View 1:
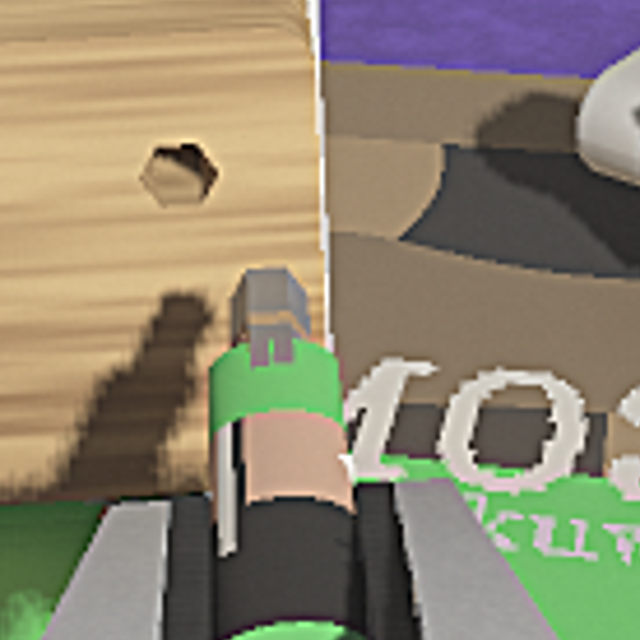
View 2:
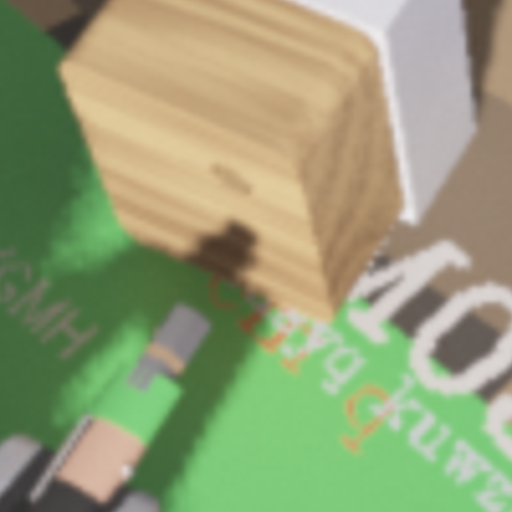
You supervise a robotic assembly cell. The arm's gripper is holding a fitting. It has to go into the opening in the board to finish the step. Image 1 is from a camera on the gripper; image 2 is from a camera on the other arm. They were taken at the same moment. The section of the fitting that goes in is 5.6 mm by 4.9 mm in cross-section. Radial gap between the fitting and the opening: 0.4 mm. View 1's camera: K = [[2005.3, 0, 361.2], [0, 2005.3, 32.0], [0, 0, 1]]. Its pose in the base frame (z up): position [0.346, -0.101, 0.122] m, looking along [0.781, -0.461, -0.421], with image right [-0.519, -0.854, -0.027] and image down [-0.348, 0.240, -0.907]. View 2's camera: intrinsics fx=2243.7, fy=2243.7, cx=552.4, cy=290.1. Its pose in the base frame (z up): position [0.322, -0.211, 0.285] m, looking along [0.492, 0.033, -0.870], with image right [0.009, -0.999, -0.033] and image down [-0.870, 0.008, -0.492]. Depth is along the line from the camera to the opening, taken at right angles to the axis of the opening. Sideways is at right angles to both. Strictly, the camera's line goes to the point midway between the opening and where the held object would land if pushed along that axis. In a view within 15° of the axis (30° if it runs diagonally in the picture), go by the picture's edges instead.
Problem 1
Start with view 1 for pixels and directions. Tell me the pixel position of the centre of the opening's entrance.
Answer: (179, 176)

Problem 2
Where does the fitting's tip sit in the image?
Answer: (268, 295)

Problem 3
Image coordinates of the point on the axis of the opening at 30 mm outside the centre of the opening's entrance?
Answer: (176, 391)

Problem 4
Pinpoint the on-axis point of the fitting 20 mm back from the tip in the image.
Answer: (279, 465)

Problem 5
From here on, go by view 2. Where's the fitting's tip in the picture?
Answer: (191, 317)

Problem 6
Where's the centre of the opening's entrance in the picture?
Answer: (231, 178)

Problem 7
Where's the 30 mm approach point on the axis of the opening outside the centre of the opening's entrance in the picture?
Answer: (103, 364)

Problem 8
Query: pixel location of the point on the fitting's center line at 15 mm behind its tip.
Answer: (126, 414)

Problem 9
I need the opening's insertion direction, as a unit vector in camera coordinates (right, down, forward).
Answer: [0.46, -0.78, 0.42]

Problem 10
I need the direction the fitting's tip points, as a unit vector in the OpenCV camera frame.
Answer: [0.46, -0.78, 0.42]

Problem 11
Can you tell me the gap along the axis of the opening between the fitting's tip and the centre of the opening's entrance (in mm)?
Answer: 19.8

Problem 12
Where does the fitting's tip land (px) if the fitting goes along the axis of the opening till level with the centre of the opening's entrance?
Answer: (274, 194)

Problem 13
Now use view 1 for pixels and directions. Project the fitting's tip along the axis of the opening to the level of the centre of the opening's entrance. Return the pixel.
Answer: (259, 163)
